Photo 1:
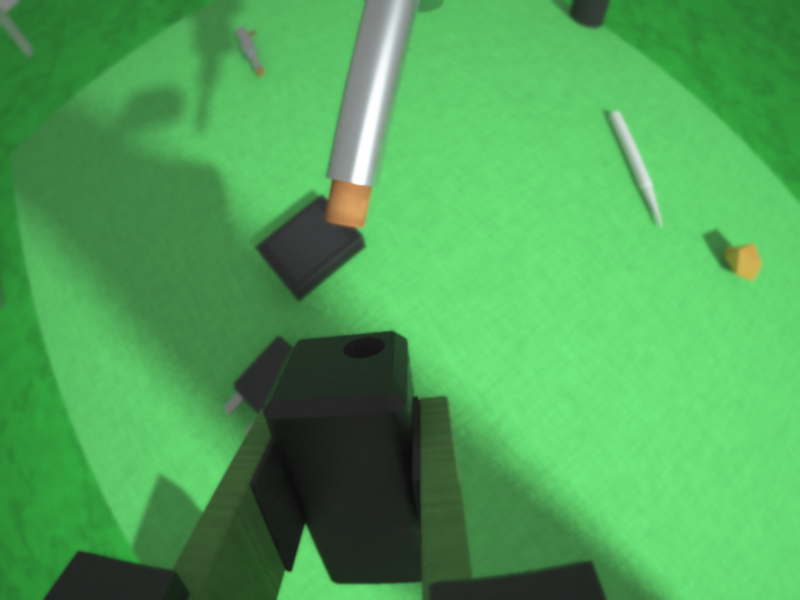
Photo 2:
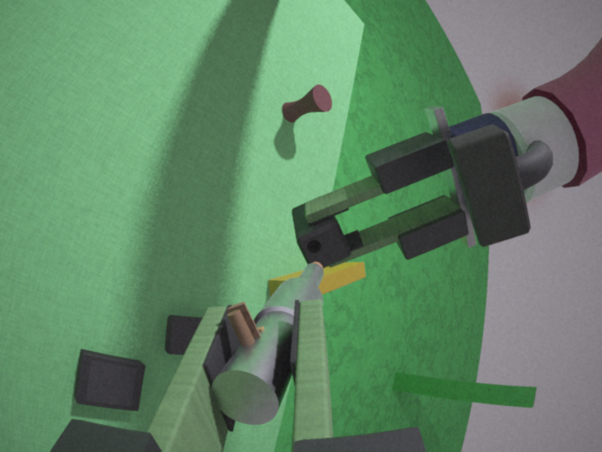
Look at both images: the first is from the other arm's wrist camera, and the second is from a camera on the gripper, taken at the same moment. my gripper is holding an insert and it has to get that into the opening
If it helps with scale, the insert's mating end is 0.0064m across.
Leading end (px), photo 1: (344, 223)
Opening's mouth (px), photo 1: (363, 347)
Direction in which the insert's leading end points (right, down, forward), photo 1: [-0.20, 0.95, 0.24]
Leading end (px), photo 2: (316, 268)
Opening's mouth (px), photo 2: (314, 246)
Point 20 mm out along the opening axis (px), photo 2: (319, 265)
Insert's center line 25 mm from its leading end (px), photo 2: (306, 286)
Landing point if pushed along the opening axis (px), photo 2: (310, 248)
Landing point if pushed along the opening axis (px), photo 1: (364, 342)

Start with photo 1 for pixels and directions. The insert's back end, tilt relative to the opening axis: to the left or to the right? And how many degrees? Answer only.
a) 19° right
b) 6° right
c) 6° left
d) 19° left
a

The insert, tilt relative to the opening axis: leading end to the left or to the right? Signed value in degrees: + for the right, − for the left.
-19

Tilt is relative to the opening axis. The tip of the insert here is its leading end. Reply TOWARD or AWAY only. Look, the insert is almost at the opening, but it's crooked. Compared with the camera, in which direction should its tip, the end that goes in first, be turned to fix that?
AWAY

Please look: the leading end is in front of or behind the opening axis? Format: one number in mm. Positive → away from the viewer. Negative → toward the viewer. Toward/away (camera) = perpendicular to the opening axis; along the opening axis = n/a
1.9

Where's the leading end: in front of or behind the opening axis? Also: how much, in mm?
1.9 mm behind

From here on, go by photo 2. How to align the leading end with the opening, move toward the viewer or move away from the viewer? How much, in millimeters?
0.4 mm toward

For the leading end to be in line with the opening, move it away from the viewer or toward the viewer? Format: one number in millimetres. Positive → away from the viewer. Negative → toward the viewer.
-0.4
